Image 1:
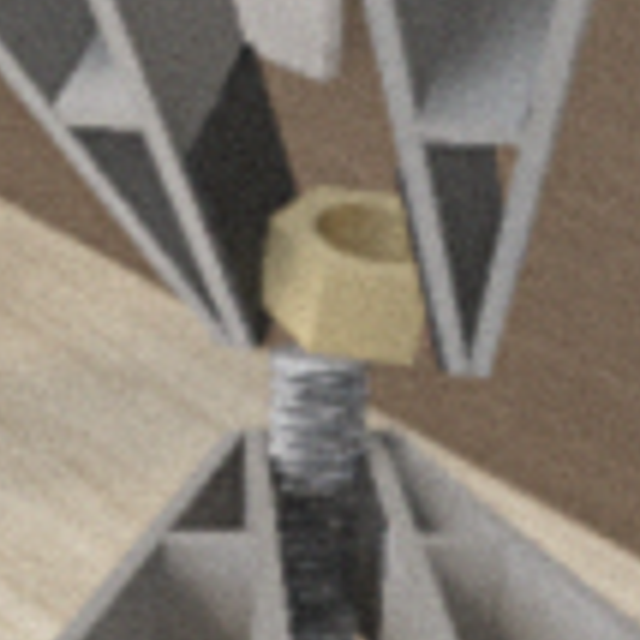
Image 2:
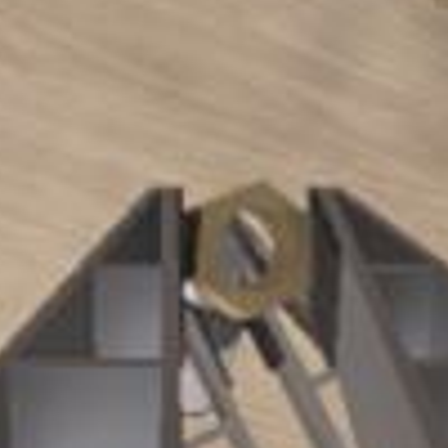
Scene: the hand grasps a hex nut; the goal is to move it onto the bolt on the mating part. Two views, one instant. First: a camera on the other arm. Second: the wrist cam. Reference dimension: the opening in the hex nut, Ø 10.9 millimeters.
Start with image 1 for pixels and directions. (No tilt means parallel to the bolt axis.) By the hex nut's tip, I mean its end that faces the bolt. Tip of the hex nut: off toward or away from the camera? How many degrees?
Away, 20°
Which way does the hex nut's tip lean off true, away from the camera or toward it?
Away
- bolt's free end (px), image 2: [211, 258]
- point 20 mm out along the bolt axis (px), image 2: [218, 215]
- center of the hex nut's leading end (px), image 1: [354, 313]
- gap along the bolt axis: 4.1 mm
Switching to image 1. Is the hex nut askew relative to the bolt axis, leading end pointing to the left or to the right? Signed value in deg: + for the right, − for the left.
-9
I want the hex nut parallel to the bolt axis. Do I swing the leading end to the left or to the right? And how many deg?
9° right
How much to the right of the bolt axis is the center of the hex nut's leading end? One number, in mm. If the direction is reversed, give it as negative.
3.1
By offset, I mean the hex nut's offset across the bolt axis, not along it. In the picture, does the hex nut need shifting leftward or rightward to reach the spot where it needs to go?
It needs shifting leftward.
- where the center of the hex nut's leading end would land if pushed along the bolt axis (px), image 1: [353, 356]
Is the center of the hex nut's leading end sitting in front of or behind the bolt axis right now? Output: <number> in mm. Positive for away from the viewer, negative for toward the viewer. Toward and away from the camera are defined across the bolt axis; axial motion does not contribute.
-1.0
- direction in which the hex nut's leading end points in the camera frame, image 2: [-0.27, 0.03, 0.96]
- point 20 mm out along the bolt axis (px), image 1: [326, 137]
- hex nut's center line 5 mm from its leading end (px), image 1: [365, 267]
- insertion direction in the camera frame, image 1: [-0.02, 0.95, 0.30]
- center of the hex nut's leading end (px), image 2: [236, 249]
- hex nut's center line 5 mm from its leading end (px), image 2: [248, 249]
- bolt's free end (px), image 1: [319, 353]
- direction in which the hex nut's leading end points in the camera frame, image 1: [-0.15, 0.78, 0.61]
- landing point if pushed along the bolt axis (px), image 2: [234, 257]
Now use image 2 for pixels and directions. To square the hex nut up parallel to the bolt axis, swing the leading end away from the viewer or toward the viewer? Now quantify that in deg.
12° toward
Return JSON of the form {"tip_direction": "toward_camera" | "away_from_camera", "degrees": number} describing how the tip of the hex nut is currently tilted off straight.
{"tip_direction": "away_from_camera", "degrees": 12}
